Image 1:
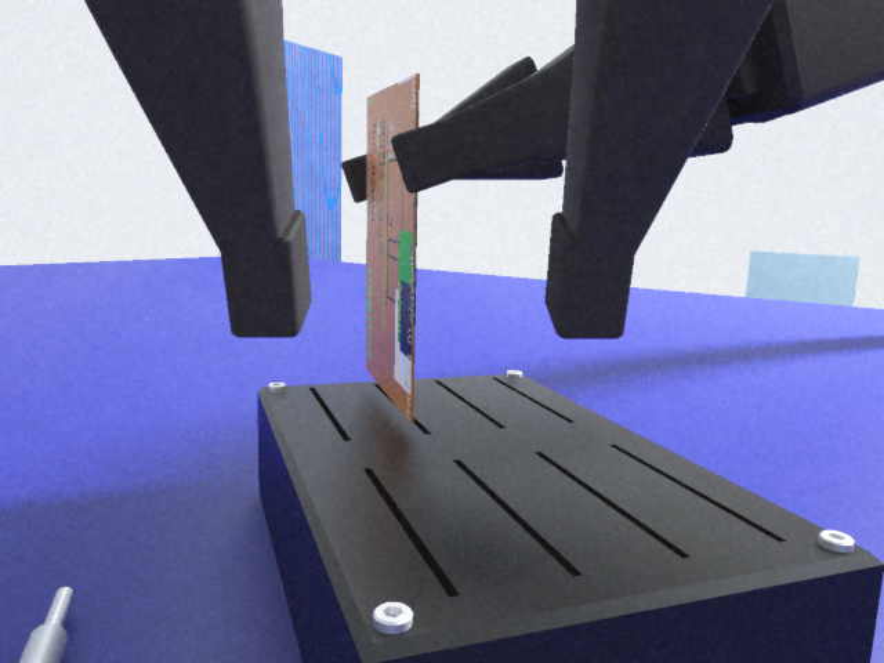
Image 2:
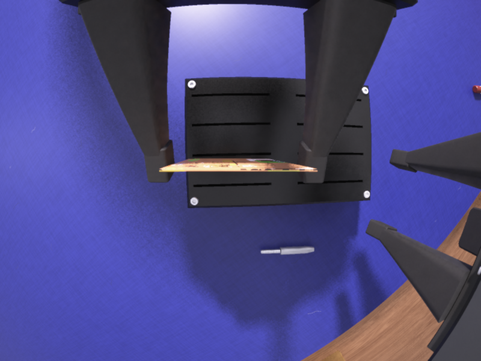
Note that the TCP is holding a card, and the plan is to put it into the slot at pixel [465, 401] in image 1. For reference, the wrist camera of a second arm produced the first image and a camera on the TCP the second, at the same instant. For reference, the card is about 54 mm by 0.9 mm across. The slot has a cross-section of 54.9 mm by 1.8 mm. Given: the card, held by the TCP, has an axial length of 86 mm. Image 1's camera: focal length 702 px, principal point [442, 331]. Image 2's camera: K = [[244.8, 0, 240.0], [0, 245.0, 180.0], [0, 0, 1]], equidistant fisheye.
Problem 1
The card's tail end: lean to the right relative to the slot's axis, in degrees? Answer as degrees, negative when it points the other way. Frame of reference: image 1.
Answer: 0

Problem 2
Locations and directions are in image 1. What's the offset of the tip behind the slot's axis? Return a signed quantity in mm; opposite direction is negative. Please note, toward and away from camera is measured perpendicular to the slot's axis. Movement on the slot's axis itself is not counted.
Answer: -6

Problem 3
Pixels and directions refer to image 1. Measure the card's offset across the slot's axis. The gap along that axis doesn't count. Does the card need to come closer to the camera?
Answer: No.

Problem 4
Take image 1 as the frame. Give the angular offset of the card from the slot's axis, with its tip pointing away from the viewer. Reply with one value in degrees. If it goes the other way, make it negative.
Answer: 2

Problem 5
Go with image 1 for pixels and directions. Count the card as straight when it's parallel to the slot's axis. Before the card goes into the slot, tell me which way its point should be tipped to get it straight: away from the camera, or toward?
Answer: Toward
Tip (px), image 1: [386, 393]
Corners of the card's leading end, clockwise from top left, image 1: [366, 371], [369, 371], [412, 421], [408, 422]
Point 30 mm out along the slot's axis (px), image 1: [469, 303]
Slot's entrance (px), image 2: [231, 124]
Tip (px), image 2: [229, 159]
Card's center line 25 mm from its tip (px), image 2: [231, 161]
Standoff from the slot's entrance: 3 mm
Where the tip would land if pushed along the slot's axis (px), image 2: [229, 159]
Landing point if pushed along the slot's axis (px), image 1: [386, 404]

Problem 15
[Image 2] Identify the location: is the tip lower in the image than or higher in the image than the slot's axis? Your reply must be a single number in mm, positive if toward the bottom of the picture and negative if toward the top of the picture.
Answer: 24

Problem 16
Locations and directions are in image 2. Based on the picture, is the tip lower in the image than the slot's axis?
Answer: Yes
